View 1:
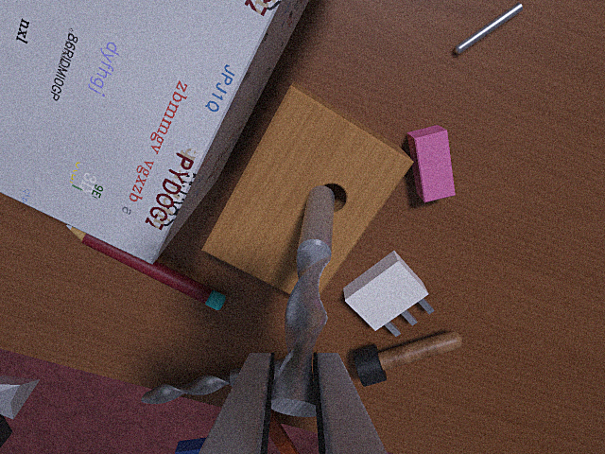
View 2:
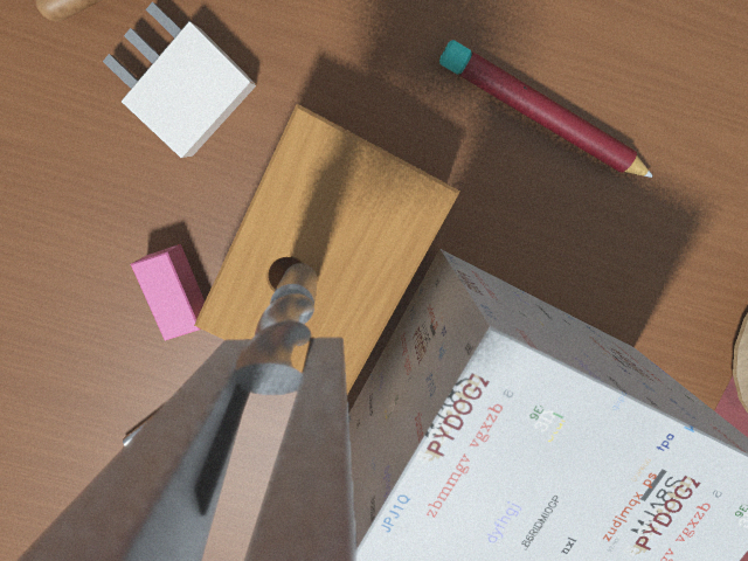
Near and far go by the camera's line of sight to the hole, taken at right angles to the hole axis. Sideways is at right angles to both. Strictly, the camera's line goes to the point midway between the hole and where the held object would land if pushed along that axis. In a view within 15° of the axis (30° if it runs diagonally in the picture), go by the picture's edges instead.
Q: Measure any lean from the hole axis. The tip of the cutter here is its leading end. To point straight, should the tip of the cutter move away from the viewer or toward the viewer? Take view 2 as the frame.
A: toward
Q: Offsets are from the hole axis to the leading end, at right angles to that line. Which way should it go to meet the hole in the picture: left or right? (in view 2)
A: Left
